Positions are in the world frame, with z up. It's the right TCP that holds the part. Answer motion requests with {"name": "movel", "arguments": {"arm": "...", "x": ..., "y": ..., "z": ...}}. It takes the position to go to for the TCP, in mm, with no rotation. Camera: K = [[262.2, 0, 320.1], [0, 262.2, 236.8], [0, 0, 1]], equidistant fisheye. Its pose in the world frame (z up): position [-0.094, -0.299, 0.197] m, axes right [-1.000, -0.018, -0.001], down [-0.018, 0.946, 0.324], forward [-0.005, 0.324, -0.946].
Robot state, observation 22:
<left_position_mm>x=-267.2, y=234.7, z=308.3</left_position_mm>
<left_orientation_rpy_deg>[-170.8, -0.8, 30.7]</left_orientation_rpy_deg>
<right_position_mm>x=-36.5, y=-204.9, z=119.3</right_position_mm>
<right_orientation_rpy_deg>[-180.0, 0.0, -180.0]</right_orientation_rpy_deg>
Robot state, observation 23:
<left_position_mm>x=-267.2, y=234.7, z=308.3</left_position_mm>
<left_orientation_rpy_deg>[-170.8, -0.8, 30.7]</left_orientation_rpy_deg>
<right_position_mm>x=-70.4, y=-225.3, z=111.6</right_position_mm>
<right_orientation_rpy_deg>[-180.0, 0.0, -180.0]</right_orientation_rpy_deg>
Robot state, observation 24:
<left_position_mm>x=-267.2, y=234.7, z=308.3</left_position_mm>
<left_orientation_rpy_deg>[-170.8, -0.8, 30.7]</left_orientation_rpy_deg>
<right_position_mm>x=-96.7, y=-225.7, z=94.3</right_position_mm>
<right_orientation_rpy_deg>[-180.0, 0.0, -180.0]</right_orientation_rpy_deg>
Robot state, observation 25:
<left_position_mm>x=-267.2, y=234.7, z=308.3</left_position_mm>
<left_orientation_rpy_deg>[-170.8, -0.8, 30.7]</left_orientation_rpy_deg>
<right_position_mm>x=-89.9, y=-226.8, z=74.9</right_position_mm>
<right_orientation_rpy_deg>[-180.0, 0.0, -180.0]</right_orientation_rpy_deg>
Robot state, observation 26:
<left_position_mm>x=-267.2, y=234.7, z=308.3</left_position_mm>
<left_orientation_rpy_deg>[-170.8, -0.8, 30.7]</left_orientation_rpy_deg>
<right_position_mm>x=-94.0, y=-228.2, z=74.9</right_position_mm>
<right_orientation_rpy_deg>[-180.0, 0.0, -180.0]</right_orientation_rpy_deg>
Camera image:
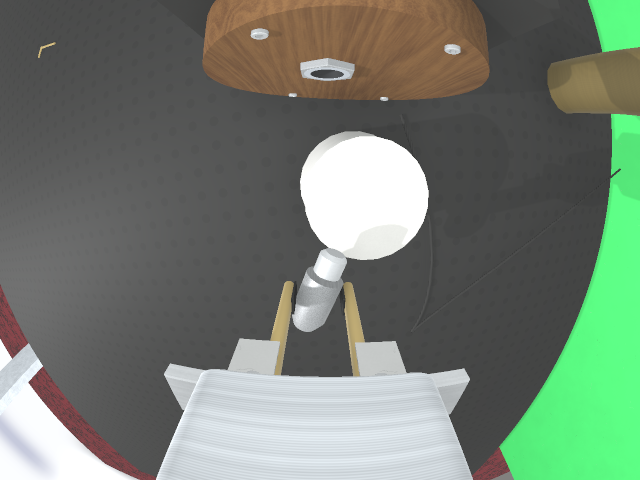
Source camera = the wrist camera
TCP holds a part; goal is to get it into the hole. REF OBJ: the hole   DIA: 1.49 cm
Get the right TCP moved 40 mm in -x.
{"name": "movel", "arguments": {"arm": "right", "x": -134.0, "y": -228.2, "z": 74.9}}

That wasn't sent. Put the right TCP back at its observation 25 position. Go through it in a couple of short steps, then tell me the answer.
Now at x=-94.0, y=-228.2, z=74.9
Move by x=4.1, y=1.4, z=0.0
x: -94.0 + 4.1 = -89.9
y: -228.2 + 1.4 = -226.8
z: 74.9 + 0.0 = 74.9
Final answer: {"name": "movel", "arguments": {"arm": "right", "x": -89.9, "y": -226.8, "z": 74.9}}

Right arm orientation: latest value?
[-180.0, 0.0, -180.0]
